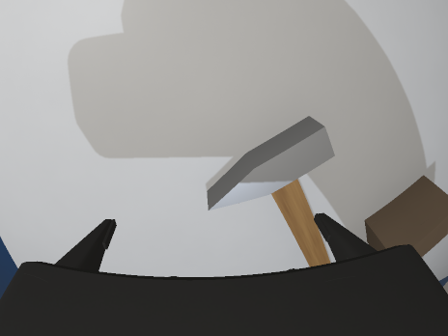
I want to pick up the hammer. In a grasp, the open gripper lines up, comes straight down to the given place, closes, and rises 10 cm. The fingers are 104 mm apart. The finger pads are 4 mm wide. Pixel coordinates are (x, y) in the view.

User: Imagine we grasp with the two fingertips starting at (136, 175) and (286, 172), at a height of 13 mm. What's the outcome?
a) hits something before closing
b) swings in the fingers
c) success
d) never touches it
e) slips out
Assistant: a
